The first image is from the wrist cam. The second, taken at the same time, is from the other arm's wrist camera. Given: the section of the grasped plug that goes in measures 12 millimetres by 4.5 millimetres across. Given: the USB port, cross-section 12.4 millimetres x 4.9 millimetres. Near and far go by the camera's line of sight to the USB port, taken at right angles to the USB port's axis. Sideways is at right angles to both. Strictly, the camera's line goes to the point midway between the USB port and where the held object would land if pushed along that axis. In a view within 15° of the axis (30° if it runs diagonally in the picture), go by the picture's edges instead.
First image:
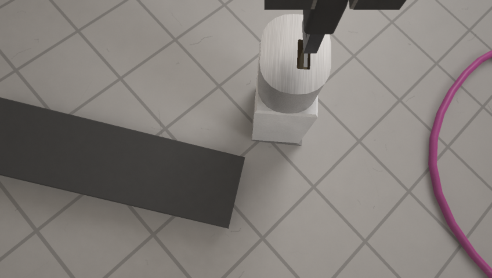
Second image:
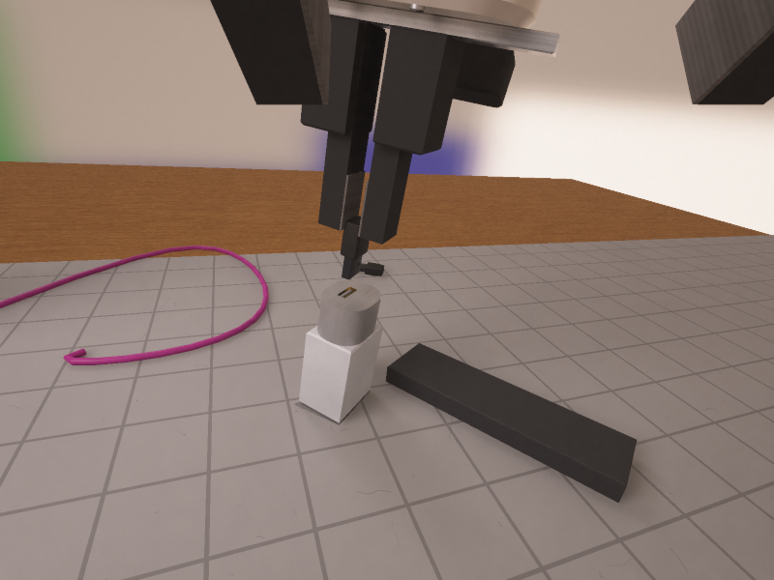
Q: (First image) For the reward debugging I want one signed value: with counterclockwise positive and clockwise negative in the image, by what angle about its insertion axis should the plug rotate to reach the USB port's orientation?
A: -4°
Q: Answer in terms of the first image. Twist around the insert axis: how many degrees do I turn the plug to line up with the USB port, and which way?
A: 4°, clockwise
